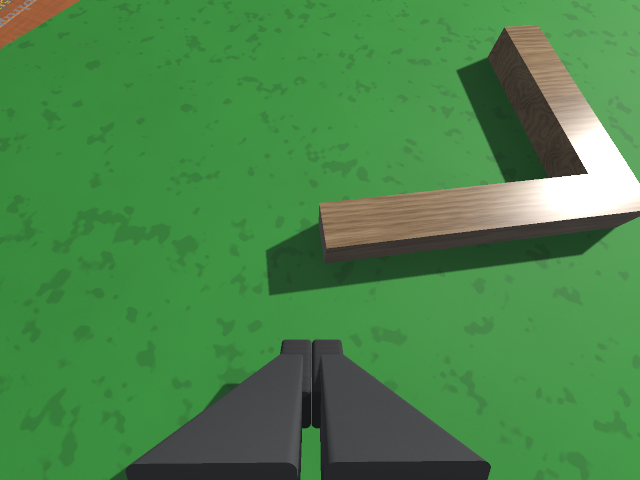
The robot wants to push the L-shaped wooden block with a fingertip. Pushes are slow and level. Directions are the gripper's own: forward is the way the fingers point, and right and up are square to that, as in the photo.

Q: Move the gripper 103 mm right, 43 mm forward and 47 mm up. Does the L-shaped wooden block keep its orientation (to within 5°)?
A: Yes.
